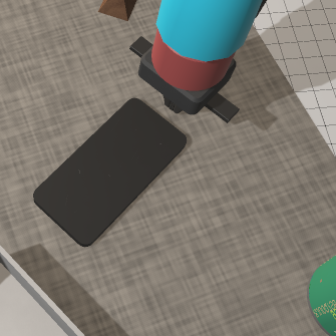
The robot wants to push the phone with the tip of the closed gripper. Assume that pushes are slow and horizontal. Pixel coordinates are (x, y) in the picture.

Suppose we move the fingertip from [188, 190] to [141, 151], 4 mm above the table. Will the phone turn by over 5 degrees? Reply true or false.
true
